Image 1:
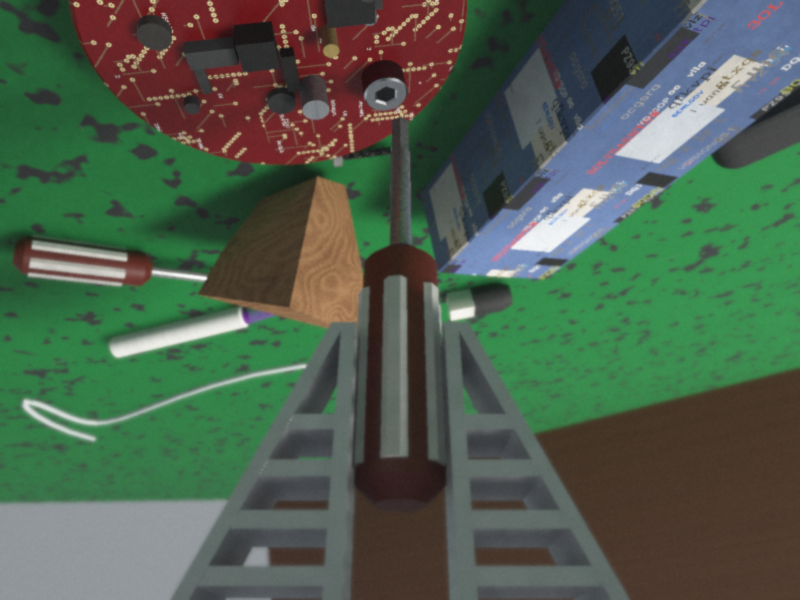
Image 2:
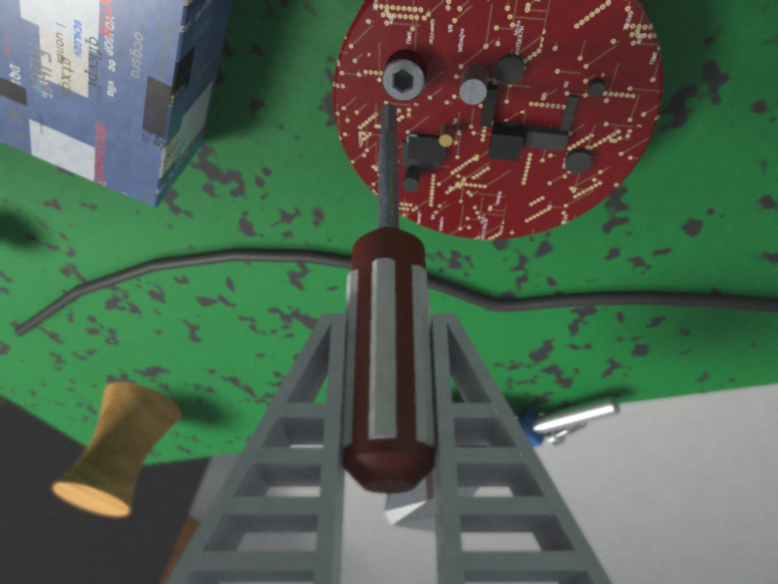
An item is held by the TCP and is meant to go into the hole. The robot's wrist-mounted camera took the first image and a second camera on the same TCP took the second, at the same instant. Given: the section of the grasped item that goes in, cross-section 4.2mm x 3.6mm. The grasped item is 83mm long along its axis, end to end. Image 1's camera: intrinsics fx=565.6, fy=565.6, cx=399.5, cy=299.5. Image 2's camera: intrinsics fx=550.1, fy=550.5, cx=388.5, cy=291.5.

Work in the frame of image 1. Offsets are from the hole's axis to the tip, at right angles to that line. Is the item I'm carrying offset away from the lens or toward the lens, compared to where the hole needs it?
It's offset toward the lens.
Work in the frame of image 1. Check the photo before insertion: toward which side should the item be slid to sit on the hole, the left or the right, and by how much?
The left, 1.9 mm
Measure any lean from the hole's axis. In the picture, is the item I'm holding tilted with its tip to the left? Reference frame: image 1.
No
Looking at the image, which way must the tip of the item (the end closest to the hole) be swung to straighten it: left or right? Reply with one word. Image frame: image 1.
left
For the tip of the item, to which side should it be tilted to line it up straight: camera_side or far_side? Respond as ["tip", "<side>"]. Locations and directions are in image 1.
["tip", "camera_side"]
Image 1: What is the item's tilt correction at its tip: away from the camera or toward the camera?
The tip needs 11° toward the camera.
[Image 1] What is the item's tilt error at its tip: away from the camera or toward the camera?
The tip is off by 11° away from the camera.
